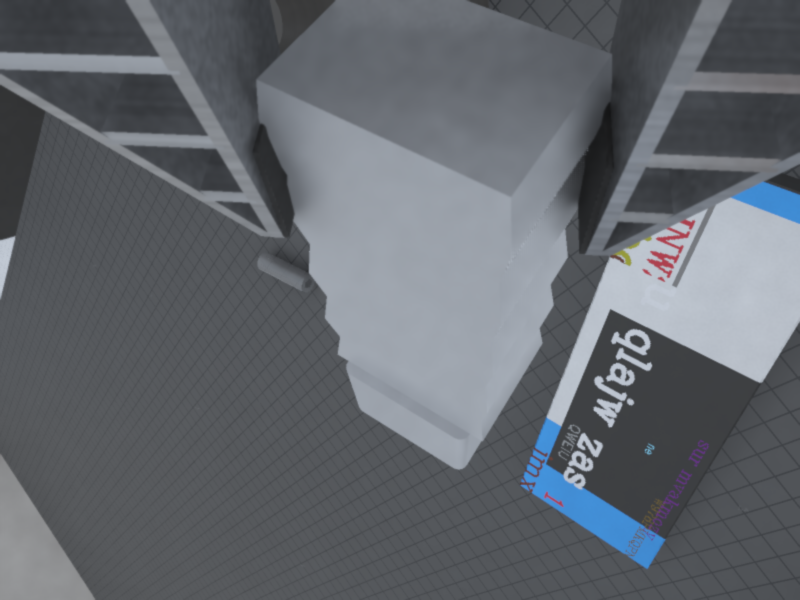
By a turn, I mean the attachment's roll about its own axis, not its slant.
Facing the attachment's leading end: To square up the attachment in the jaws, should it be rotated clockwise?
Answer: Yes

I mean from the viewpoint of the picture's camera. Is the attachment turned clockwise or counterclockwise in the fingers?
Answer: Clockwise
